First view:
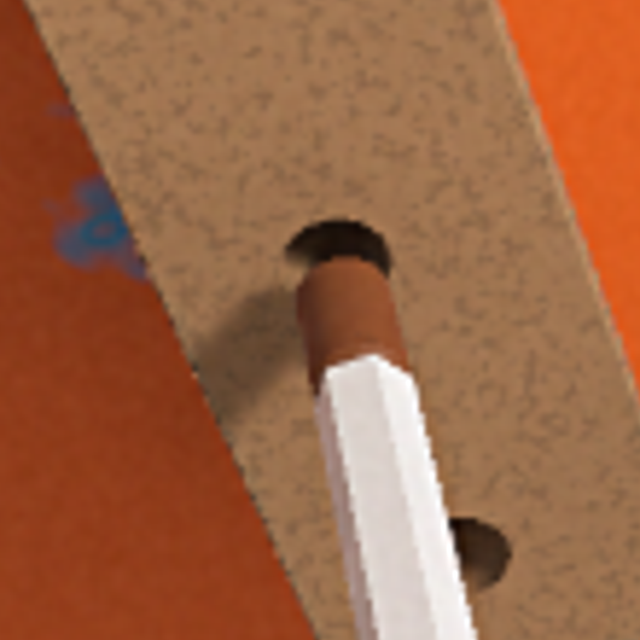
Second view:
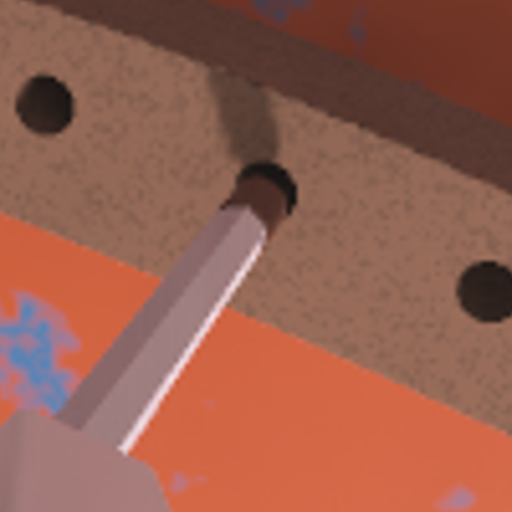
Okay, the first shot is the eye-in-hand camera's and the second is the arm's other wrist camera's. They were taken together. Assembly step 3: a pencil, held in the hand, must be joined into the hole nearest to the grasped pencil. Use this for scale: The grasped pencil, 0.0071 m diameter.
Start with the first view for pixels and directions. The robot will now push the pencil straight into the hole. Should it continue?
Yes. It's lined up and straight, so guide it straight in.
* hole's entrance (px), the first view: (335, 265)
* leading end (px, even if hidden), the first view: (341, 288)
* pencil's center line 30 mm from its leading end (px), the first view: (405, 587)
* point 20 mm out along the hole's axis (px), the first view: (372, 448)
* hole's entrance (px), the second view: (265, 192)
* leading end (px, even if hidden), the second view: (260, 201)
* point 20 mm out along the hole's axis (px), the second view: (226, 245)
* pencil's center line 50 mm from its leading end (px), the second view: (138, 370)
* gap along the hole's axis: 3.1 mm
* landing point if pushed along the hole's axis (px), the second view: (266, 194)
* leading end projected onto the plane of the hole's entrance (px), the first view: (335, 262)
